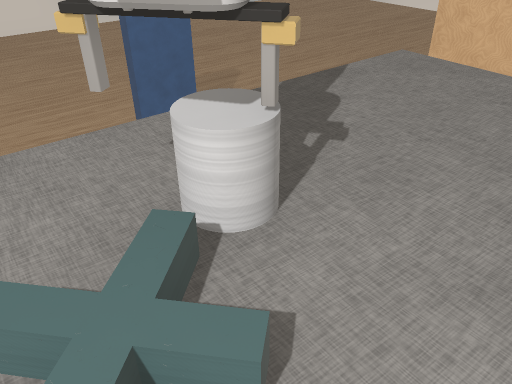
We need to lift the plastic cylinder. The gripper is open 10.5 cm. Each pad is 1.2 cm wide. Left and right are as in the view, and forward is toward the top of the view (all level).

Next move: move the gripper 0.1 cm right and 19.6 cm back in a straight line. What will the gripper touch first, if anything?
Nothing
